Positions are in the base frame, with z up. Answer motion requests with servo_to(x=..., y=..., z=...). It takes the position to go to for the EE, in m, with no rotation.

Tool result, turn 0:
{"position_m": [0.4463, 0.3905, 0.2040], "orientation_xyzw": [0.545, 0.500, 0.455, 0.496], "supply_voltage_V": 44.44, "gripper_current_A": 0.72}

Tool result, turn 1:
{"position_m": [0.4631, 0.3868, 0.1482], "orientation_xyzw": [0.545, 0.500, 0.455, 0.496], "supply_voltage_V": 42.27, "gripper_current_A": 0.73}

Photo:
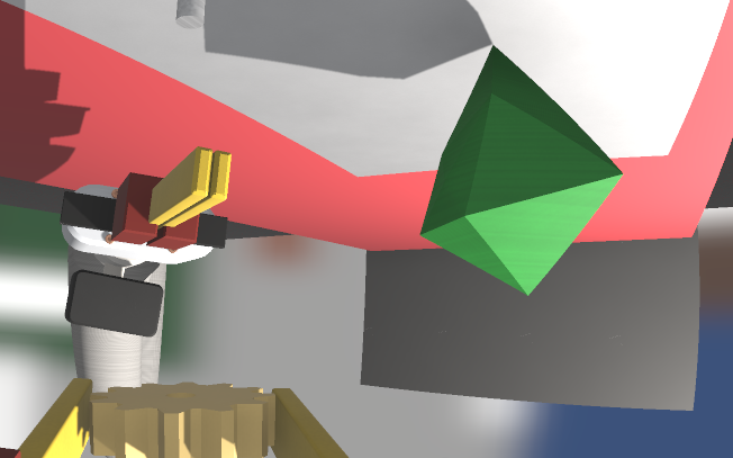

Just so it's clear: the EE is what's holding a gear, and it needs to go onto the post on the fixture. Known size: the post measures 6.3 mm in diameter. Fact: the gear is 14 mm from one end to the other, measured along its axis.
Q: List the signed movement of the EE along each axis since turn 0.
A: [0.0168, -0.0037, -0.0558]
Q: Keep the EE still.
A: servo_to(x=0.4631, y=0.3868, z=0.1482)
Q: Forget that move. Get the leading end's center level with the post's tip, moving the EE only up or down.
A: servo_to(x=0.4631, y=0.3868, z=0.0611)
